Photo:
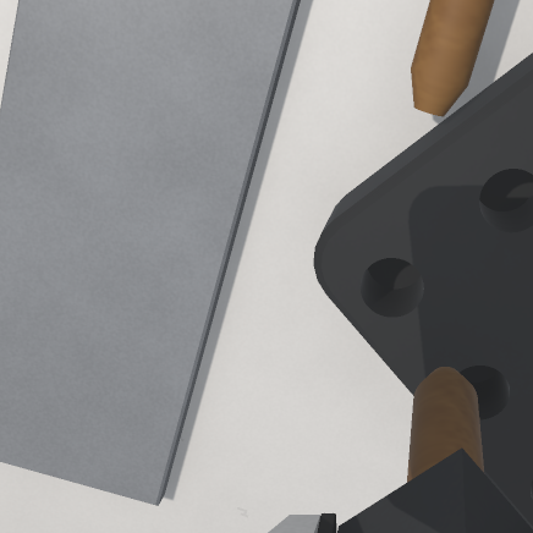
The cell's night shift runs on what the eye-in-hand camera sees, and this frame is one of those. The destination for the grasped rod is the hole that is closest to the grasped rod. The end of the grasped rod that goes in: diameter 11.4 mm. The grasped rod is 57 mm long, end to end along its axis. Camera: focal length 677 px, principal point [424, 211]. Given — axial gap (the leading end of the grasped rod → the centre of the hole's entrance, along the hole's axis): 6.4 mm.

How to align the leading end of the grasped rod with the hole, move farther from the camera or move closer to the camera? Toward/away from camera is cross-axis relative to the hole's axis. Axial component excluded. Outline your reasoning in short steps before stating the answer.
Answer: Tip at [445, 381], hole at [479, 392]
Gap along the axis ≈ 6.4 mm
Pushed straight in, it lands at [444, 364]
Its miss has a component of 31.5 px closer to the camera
Scale that way ≈ 4.57 px/mm
Offset = 31.5 / 4.57 = 6.9 mm
So: Farther

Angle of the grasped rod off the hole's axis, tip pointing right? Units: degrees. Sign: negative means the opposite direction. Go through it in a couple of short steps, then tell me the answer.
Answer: Tip at [445, 381]
30 mm back along its center line: [446, 490]
If it were straight, that would be at [450, 487]
The difference has a component of 5.1 px left
At about 6.96 px/mm, that's 5.1 / 6.96 = 0.7 mm
Its tail end leans asin(0.7 / 30) = 1° that way, so its tip points right
So: 1

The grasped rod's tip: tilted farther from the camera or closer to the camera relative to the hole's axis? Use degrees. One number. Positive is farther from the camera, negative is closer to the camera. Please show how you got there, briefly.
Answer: If it were straight, the grasped rod would be seen about 30° from end-on
It's seen about 30° from end-on
Its tail end leans 30 - 30 = 0°
So: 0
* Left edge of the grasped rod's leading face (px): [429, 382]
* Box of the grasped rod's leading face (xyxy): [429, 366, 461, 395]
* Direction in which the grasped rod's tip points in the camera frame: [0.03, -0.28, 0.96]
